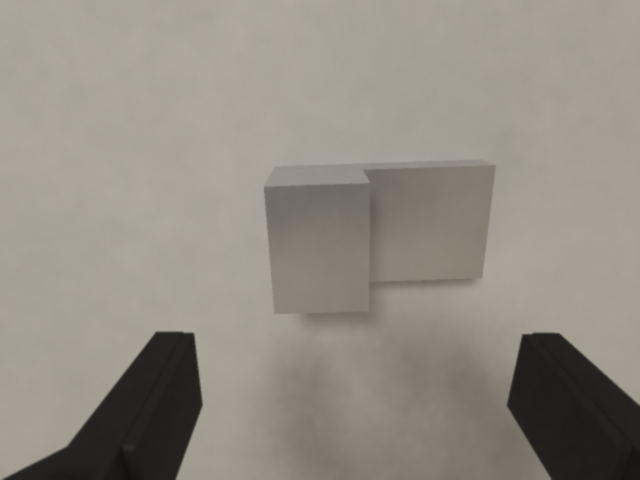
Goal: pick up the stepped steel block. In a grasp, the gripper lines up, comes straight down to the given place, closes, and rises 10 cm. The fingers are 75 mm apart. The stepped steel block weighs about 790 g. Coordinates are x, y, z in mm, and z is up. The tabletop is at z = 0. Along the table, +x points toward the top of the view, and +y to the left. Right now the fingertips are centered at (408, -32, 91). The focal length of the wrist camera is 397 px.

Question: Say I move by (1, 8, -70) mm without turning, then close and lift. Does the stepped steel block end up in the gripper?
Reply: Yes

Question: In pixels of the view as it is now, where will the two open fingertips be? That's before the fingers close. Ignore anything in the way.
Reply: (227, 252) and (413, 253)

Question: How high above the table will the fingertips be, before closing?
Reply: 20 mm

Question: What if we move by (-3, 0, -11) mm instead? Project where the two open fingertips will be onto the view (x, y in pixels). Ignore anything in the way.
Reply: (213, 350) and (493, 351)

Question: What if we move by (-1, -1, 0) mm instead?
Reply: (205, 373) and (518, 374)

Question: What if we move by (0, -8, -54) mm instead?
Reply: (261, 273) and (466, 274)

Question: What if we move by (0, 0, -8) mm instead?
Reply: (208, 348) and (498, 349)

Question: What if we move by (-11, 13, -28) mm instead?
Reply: (187, 338) and (425, 338)

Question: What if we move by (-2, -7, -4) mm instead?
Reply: (231, 365) and (531, 366)

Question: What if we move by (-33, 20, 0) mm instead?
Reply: (136, 471) and (417, 471)
